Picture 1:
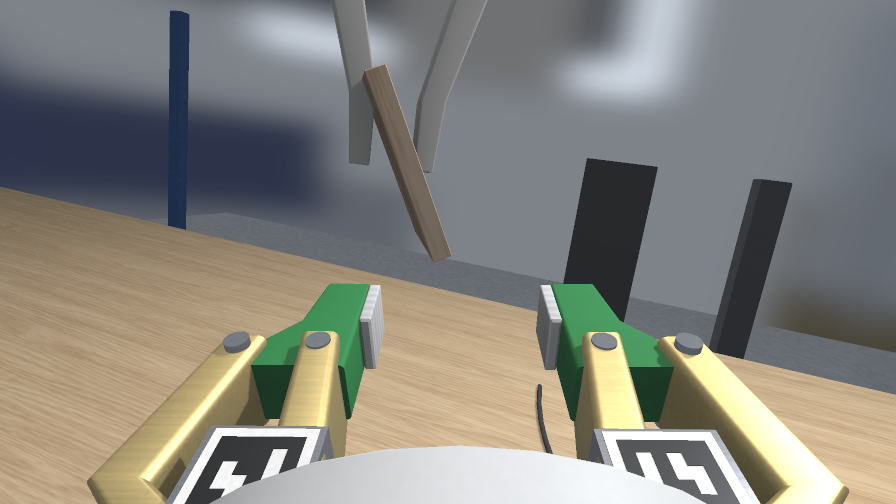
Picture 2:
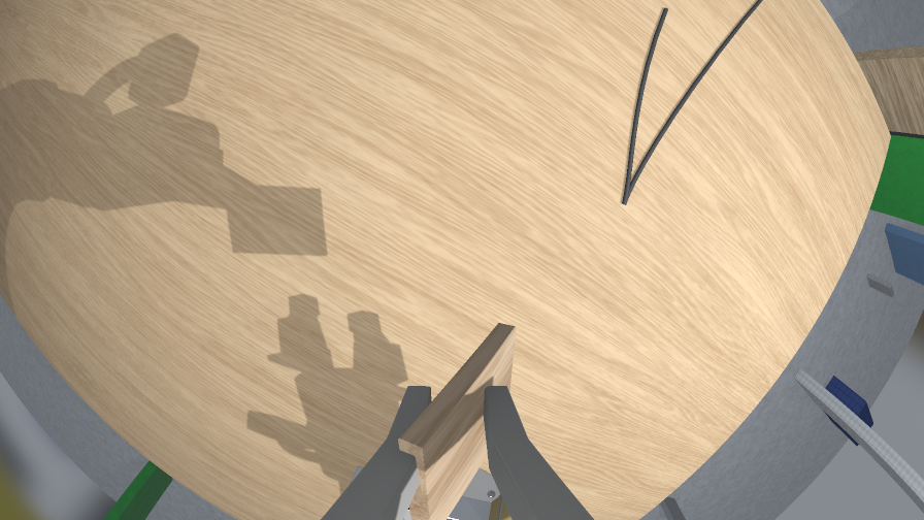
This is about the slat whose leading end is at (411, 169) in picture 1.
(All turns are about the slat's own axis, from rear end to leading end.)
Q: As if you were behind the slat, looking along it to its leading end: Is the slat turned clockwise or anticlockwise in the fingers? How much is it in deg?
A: 27° clockwise

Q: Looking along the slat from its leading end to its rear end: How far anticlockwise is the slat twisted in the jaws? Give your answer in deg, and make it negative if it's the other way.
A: +27

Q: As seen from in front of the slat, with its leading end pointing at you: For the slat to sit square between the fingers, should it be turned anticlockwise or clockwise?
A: clockwise

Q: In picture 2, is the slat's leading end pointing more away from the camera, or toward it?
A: away
